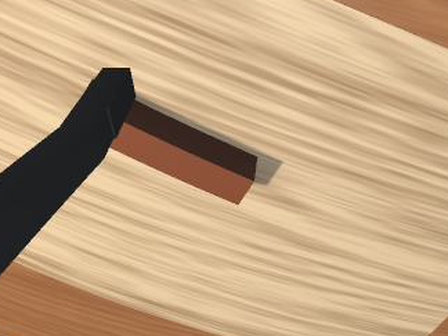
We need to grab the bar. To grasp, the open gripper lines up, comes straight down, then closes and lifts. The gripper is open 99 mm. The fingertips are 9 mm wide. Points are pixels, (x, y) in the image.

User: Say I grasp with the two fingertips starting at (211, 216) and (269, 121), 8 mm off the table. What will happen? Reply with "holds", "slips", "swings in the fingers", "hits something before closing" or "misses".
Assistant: holds
